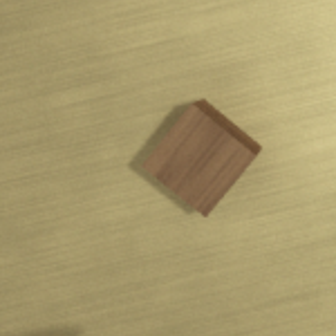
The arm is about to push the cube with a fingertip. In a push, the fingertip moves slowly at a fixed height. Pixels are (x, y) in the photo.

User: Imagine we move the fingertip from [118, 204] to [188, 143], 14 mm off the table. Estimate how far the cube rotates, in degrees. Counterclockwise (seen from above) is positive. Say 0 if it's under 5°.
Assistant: -37
